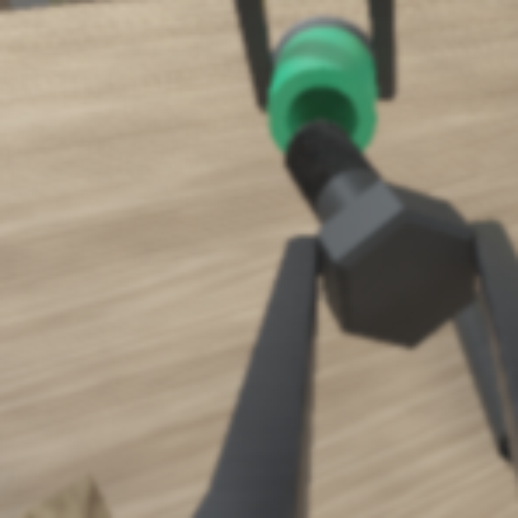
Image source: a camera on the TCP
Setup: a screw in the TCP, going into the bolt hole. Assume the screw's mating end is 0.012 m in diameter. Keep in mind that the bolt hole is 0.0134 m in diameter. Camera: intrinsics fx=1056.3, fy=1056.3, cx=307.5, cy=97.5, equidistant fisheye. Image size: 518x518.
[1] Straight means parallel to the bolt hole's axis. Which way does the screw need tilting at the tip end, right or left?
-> Right

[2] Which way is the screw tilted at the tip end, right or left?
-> Left

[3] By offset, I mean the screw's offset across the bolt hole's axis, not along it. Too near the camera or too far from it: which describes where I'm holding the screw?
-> Too near the camera.

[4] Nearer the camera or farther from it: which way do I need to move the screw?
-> Farther from it.
